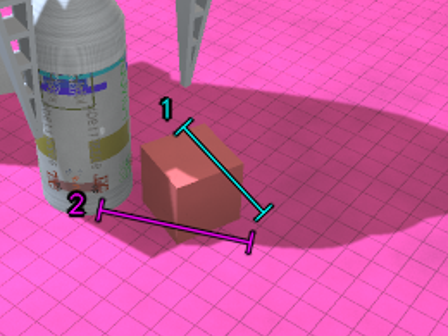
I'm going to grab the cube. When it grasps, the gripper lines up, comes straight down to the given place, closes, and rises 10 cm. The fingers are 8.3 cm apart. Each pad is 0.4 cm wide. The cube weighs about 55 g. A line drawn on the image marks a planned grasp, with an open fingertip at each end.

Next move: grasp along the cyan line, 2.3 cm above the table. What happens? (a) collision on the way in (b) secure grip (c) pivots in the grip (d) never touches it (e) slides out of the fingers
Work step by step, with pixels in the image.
Open fingertips: (183, 127) and (263, 212)
Way in: clear.
The fingers overlap it by 1.6 cm from their tips.
Width at the pads: 3.9 cm
Once gripped, the pads press on it head-on.
Weight: about 55 g
Center of mass: (191, 182), 1.9 cm horizontally from the middle of where it's gripped
The pads can hold that.
Answer: b
